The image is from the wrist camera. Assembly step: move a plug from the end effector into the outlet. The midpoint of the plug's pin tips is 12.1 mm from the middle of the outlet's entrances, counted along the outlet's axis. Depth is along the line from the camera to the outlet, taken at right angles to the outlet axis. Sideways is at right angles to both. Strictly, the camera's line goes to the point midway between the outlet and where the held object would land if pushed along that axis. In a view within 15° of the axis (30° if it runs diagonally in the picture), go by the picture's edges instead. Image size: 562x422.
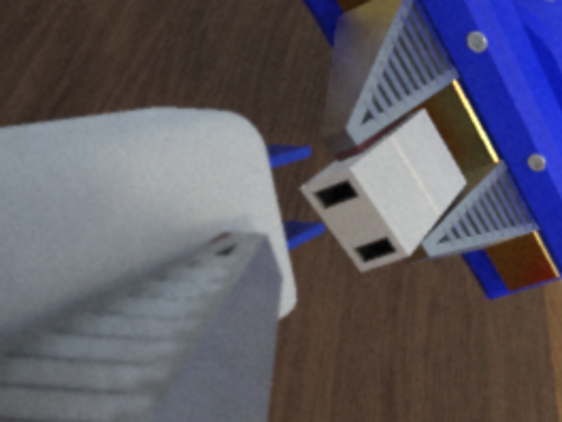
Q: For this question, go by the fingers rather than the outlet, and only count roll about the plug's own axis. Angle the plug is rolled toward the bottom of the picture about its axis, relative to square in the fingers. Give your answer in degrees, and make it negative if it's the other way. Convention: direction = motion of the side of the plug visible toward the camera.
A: 0
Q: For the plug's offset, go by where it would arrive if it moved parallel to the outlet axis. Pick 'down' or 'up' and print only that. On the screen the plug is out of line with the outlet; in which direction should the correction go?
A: down
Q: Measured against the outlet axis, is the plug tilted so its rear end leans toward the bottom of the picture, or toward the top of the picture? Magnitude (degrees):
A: 9° up
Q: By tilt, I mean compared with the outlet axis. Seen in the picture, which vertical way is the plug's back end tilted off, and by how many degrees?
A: Up, 9°
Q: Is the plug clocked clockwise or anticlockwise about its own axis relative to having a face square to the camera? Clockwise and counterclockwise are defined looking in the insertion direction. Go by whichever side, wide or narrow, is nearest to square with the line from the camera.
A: clockwise
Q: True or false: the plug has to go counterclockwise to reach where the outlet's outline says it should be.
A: True.
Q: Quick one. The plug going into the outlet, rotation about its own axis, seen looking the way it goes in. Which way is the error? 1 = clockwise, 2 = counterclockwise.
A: 1
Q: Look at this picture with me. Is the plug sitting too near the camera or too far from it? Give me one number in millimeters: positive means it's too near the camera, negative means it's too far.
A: +7.5 mm
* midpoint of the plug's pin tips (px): (300, 188)
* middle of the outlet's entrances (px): (355, 223)
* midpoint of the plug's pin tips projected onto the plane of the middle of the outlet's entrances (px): (336, 161)
